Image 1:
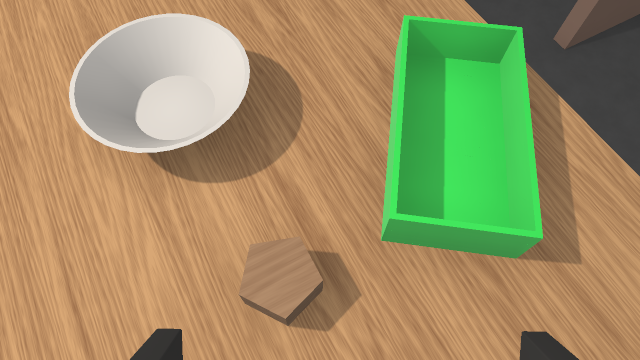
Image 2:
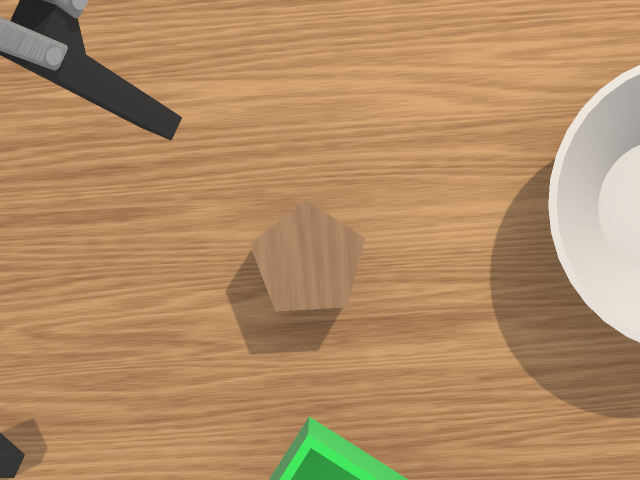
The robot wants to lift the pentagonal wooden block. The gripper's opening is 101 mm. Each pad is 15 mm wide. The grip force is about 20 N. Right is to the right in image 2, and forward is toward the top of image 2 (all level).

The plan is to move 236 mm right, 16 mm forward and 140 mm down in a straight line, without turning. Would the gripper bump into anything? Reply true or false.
true
